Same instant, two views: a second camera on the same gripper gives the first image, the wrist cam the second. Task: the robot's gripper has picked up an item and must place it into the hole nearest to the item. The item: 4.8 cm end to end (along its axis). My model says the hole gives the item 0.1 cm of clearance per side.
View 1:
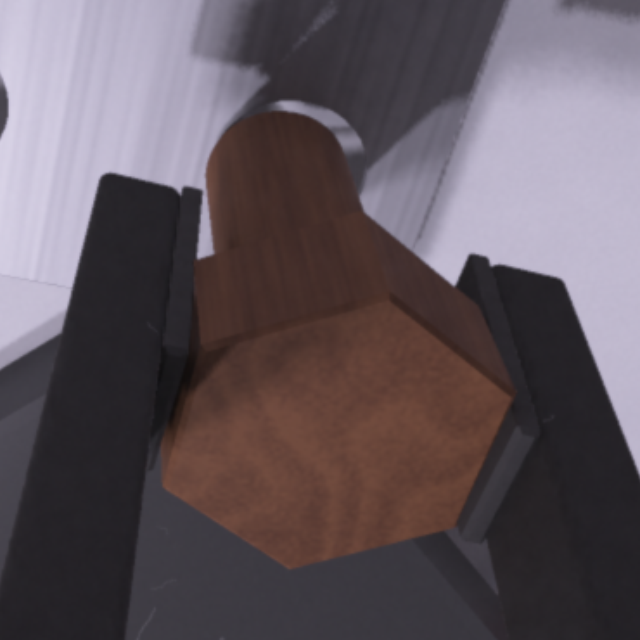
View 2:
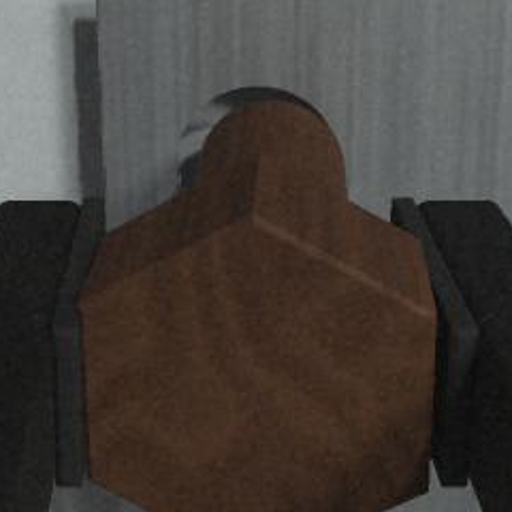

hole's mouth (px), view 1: (287, 172)
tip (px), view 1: (276, 175)
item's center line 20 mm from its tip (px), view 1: (296, 265)
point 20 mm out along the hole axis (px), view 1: (299, 261)
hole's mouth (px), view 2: (257, 163)
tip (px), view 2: (271, 169)
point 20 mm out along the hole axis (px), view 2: (259, 233)
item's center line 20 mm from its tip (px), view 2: (266, 244)
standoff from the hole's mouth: 2 mm
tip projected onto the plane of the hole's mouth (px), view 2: (271, 164)
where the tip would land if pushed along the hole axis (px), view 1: (275, 168)
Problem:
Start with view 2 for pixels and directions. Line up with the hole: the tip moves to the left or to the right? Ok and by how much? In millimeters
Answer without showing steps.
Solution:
left, 2 mm
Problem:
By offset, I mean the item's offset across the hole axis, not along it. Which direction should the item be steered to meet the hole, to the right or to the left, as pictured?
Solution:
It should be steered to the left.
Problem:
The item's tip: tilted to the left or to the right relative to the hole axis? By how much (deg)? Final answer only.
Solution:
right, 2.9°
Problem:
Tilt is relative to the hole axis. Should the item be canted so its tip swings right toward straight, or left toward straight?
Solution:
Left
